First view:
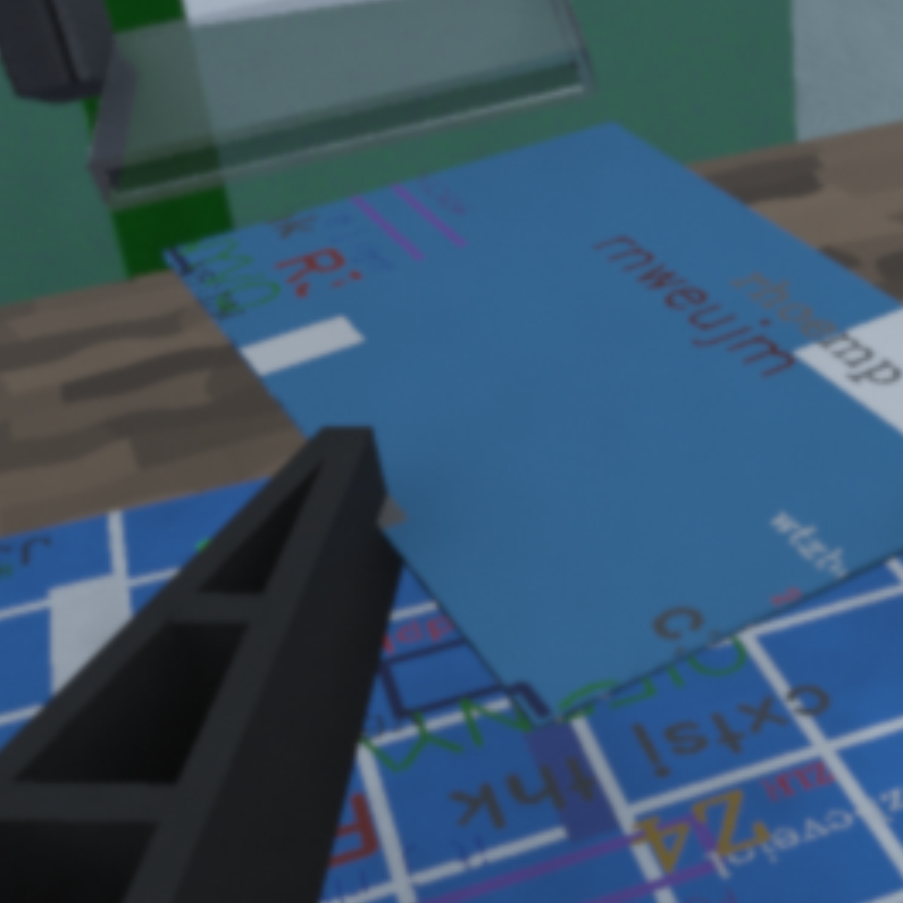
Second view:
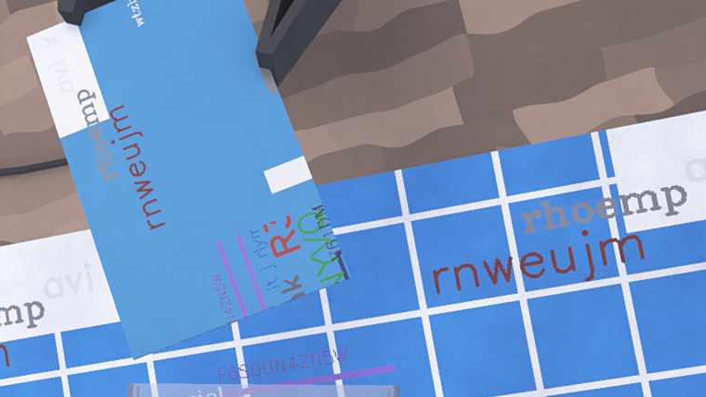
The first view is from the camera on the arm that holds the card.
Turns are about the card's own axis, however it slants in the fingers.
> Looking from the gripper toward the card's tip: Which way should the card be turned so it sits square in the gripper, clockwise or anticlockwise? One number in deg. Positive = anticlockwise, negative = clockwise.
-2.5
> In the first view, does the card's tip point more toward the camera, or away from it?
Away
